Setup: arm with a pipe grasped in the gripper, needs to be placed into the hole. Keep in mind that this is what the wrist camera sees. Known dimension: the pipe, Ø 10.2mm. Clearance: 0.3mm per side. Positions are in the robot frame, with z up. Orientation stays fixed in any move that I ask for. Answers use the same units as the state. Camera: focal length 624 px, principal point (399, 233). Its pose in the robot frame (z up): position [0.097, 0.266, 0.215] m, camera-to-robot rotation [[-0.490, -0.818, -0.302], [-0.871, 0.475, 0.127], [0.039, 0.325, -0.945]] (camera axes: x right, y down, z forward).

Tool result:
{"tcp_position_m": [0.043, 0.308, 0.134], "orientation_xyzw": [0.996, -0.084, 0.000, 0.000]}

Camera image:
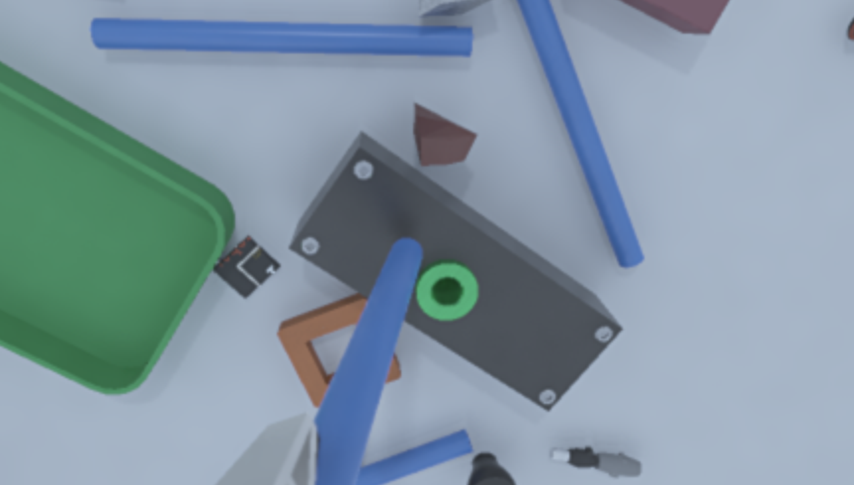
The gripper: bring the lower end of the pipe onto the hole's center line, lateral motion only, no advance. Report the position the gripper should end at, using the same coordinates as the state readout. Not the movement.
[0.020, 0.304, 0.134]

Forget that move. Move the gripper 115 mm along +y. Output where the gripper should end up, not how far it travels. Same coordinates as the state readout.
[0.043, 0.423, 0.134]
